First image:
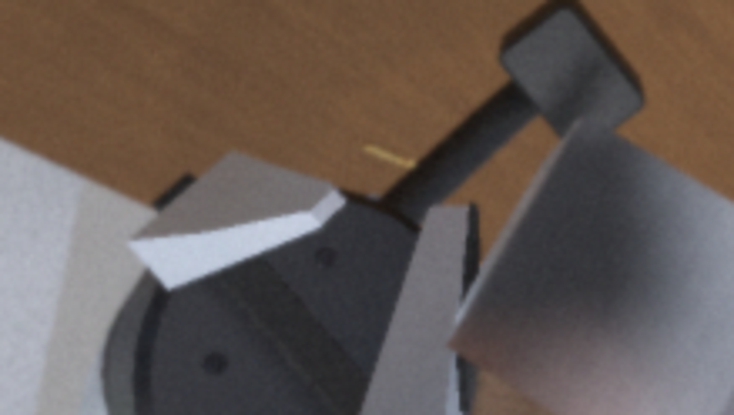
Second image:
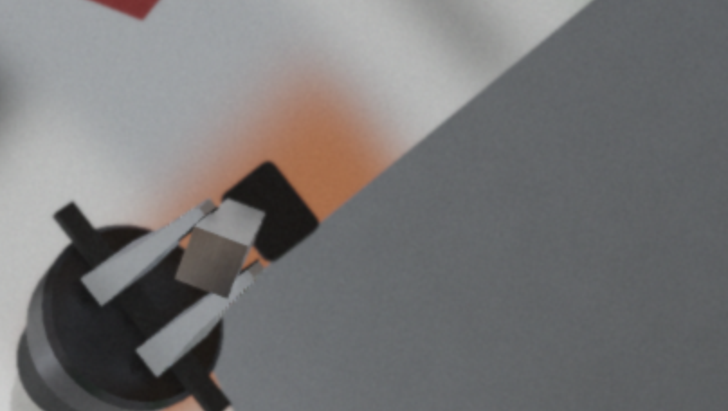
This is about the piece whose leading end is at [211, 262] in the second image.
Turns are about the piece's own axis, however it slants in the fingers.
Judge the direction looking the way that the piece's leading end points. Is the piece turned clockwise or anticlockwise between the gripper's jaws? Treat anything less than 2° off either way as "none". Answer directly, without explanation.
clockwise

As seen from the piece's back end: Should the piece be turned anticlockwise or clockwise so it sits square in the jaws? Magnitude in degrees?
31° anticlockwise

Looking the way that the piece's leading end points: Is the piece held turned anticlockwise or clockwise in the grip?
clockwise
